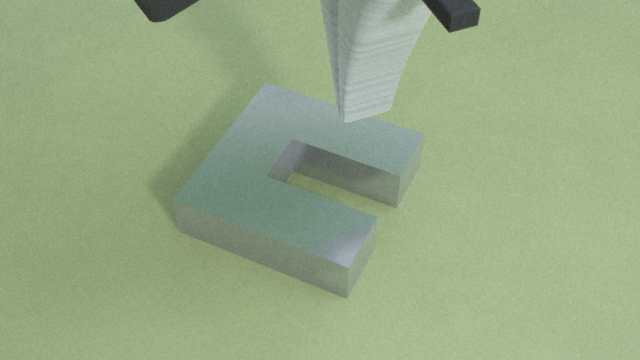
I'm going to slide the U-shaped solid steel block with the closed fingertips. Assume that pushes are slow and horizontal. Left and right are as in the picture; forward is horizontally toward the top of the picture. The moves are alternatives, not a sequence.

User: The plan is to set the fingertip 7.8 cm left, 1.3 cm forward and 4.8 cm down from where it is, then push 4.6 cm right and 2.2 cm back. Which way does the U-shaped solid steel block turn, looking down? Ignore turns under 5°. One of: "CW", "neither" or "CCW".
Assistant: CCW

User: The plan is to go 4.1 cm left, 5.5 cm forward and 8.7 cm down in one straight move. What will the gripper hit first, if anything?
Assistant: The U-shaped solid steel block

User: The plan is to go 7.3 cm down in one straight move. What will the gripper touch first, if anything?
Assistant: The U-shaped solid steel block

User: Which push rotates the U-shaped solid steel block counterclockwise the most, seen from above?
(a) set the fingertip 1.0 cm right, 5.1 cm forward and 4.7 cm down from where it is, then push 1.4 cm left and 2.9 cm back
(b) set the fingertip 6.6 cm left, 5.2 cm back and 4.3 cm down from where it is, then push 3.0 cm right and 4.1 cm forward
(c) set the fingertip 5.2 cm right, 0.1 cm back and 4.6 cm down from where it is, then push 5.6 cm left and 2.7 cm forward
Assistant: (c)

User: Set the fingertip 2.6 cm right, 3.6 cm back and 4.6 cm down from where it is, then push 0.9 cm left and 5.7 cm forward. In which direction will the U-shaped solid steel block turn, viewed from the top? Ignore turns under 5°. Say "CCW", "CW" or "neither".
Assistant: CCW

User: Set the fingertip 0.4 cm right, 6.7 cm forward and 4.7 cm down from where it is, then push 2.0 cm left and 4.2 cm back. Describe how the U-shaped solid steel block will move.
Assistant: It slides along with almost no turn.

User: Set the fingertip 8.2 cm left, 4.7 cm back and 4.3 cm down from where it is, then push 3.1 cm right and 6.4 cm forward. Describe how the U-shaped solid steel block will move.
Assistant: It slides, and turns clockwise by about 30° (seen from above).

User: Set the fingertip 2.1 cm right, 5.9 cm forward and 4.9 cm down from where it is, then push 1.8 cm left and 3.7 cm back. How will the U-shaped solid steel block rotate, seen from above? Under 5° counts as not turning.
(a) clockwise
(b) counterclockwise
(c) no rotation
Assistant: a
